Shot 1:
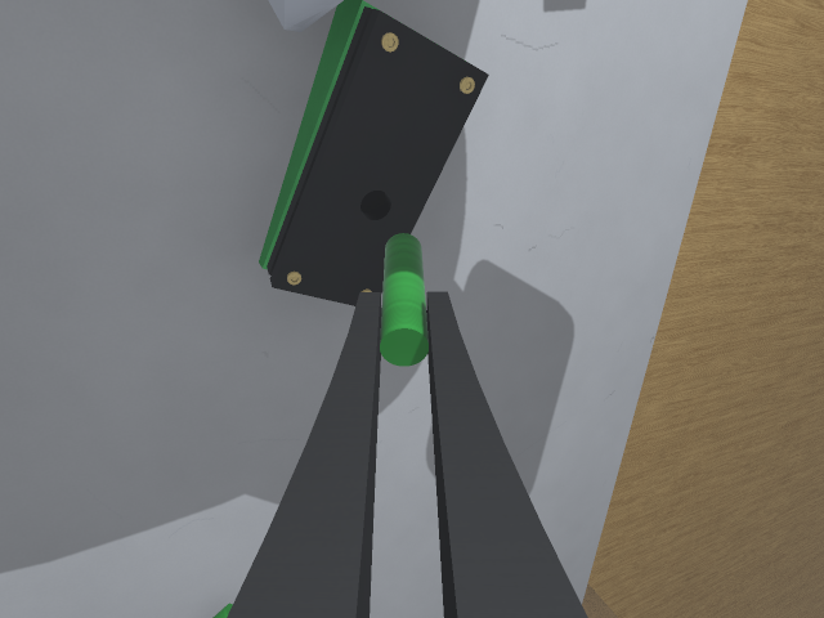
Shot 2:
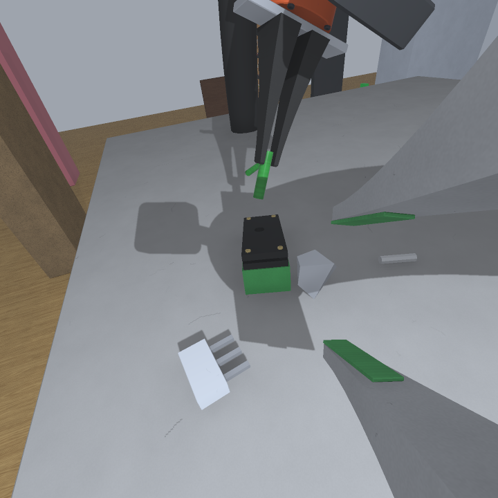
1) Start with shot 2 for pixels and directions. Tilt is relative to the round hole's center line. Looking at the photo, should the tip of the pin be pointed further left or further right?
It should be pointed further right.
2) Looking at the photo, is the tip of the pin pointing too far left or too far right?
It's pointing too far left.
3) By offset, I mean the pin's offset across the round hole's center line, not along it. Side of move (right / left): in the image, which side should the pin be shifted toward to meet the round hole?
Left
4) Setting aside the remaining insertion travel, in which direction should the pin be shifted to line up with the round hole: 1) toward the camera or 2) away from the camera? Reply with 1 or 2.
1
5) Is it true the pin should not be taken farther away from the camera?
Yes
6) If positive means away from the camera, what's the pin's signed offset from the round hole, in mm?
+0.7 mm
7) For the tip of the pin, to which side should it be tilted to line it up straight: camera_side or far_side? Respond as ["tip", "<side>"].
["tip", "far_side"]
